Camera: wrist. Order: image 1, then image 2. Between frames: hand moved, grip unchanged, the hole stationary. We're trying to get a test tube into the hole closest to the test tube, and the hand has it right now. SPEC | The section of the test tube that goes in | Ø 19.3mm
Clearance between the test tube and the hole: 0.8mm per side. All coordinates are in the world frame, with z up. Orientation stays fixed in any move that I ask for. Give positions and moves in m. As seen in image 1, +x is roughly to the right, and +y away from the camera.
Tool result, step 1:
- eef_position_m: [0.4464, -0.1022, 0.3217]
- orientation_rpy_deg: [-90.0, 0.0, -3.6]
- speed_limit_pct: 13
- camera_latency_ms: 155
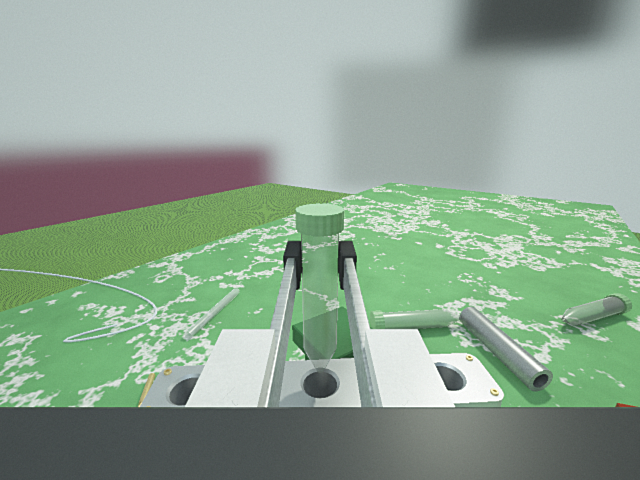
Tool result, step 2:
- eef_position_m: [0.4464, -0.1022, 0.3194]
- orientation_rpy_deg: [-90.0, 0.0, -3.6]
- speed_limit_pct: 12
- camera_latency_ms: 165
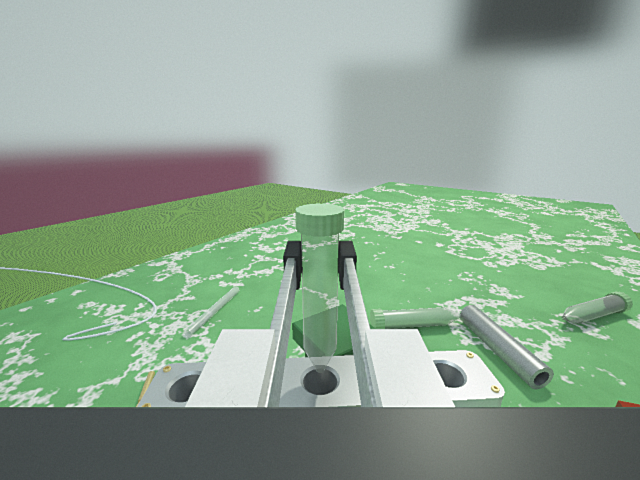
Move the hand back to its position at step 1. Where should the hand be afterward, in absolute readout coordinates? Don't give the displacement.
[0.4464, -0.1022, 0.3217]

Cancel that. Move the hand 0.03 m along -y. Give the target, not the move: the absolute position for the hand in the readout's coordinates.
[0.4464, -0.1322, 0.3194]
